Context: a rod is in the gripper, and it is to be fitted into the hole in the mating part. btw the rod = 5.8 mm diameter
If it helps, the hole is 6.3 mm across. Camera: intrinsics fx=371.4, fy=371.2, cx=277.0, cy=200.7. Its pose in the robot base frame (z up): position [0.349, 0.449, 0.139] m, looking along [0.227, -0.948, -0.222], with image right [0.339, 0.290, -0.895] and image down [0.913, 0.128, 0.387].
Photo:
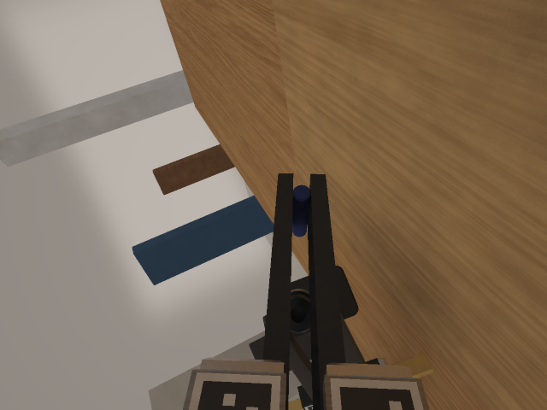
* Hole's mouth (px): [298, 314]
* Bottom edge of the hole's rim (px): [298, 322]
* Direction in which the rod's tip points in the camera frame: [0.03, 0.44, 0.90]

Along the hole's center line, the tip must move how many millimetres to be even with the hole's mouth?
Can't tell exactly from nearly end-on: probably 0 to 14 mm. A side view would help.
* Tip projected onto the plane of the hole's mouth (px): [299, 231]
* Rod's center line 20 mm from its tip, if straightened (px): [298, 225]
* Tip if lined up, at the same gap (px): [297, 316]

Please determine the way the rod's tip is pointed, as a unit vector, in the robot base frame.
[0.61, -0.79, -0.06]

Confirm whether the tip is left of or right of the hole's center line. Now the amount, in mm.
Right, 1 mm

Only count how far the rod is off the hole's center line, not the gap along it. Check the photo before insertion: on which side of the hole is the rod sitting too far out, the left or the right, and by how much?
The right, 1 mm

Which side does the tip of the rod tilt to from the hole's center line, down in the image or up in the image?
Down

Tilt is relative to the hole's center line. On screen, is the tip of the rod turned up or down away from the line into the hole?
down

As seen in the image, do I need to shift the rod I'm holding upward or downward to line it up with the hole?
downward

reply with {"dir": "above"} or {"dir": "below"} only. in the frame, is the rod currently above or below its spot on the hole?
{"dir": "above"}

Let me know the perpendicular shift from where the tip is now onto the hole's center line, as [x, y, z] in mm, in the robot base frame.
[28.4, 9.0, 14.8]

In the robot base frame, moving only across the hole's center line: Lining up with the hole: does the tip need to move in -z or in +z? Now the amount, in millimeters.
+z, 15 mm

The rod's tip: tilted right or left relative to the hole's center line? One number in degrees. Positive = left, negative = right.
+3

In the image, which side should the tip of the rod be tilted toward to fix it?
Right
